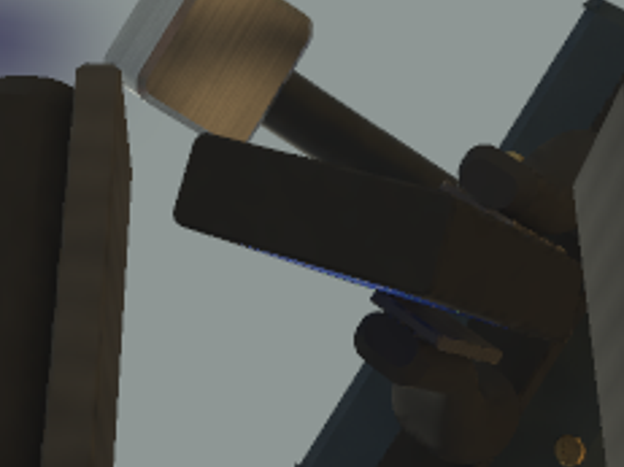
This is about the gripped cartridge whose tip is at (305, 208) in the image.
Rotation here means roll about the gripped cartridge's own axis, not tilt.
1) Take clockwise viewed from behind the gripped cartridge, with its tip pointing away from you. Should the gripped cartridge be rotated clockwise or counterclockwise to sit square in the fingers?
counterclockwise

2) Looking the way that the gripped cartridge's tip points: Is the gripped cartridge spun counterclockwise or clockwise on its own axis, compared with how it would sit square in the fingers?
clockwise

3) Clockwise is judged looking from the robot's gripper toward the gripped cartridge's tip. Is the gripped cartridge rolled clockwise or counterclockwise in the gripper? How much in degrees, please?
clockwise, 18°

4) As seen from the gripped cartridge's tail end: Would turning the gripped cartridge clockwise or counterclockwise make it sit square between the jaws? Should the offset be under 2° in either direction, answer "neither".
counterclockwise

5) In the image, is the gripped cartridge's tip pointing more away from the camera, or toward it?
toward
